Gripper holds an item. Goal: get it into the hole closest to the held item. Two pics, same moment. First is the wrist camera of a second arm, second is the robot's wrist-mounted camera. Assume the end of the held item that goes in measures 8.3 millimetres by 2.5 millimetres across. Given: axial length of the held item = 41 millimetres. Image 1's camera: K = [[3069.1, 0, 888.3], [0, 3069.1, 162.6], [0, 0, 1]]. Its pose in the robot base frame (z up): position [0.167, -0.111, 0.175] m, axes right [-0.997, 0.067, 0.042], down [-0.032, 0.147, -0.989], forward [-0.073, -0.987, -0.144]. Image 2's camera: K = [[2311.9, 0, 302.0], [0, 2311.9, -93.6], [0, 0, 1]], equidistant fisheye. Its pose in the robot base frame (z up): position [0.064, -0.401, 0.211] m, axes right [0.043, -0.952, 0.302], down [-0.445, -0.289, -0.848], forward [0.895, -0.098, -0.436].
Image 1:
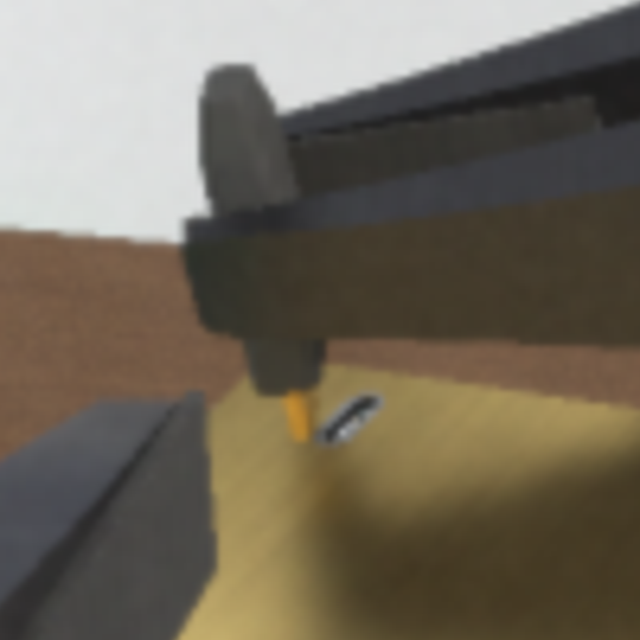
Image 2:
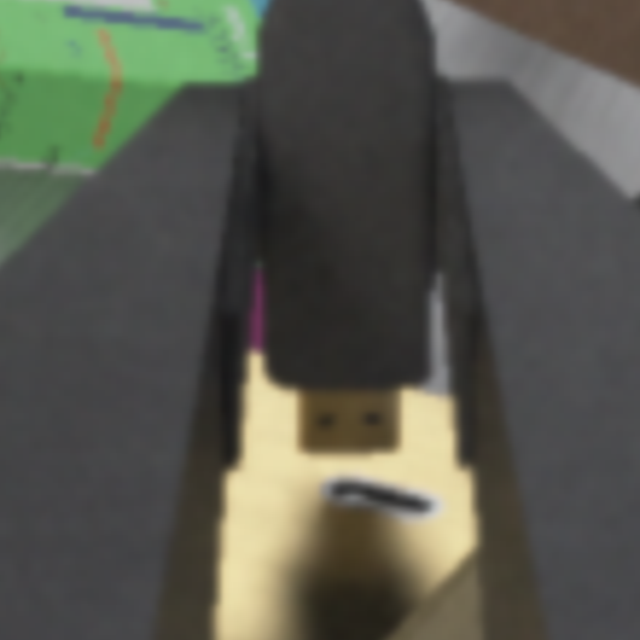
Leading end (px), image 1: (306, 420)
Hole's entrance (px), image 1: (349, 419)
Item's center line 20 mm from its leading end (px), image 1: (267, 258)
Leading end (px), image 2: (349, 449)
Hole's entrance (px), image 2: (381, 497)
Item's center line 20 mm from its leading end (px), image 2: (347, 218)
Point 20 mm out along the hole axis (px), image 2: (379, 265)
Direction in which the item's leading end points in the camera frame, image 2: [0.02, 0.96, 0.28]
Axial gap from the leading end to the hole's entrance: 2 mm
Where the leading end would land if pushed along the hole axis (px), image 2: (349, 471)
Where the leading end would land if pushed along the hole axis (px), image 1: (309, 436)

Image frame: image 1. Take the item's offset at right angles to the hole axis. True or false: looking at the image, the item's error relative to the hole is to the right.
False

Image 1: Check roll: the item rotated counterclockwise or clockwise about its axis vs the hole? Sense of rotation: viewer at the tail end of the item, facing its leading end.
Counterclockwise
